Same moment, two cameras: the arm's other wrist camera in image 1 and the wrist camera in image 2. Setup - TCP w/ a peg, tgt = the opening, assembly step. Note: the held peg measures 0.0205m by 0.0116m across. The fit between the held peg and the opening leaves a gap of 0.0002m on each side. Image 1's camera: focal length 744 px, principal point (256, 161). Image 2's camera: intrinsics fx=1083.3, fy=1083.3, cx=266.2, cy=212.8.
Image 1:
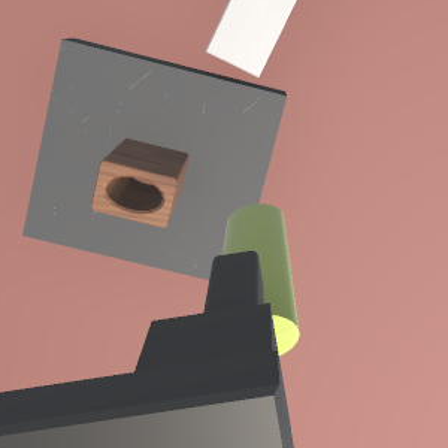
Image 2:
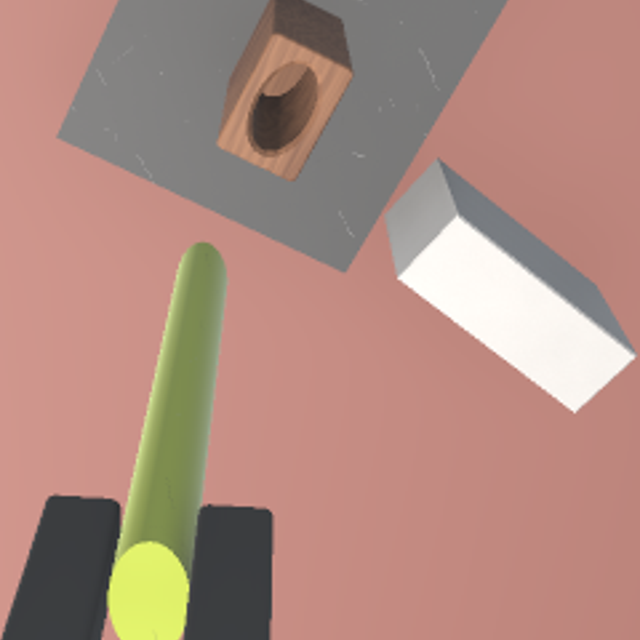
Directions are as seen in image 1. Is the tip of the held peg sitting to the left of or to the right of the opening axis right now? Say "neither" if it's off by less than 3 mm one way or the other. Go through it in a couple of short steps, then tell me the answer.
Tip at (255, 219), opening at (133, 194)
Gap along the axis ≈ 1.1 mm
Pushed straight in, it lands at (255, 218)
Its miss has a component of 123.4 px to the right
Scale that way ≈ 2.78 px/mm
Offset = 123.4 / 2.78 = 44.4 mm
So: right
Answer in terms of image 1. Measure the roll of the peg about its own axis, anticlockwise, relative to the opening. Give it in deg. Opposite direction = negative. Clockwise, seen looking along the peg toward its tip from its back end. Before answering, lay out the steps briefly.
Across its tip, its midline runs from (227, 224) to (283, 215)
Matched to the opening, that would run from (228, 213) to (282, 226)
So it's rolled about 23° anticlockwise
So: 23
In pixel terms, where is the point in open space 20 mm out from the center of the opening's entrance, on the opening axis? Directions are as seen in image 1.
(123, 208)
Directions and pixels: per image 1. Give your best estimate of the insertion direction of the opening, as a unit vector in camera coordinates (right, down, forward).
[0.00, -0.19, 0.98]
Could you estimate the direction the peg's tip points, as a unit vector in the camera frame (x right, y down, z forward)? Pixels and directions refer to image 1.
[0.00, -0.19, 0.98]
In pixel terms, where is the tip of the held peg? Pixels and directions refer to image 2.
(201, 283)
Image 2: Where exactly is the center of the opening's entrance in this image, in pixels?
(284, 109)
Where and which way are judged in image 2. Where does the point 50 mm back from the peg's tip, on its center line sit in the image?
(181, 404)
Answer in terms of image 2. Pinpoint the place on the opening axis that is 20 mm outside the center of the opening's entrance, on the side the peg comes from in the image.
(284, 140)
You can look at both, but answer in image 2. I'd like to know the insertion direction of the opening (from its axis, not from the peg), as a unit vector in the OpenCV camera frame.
[0.02, -0.39, 0.92]
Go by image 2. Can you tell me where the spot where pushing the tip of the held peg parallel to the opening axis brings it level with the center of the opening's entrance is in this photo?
(202, 281)
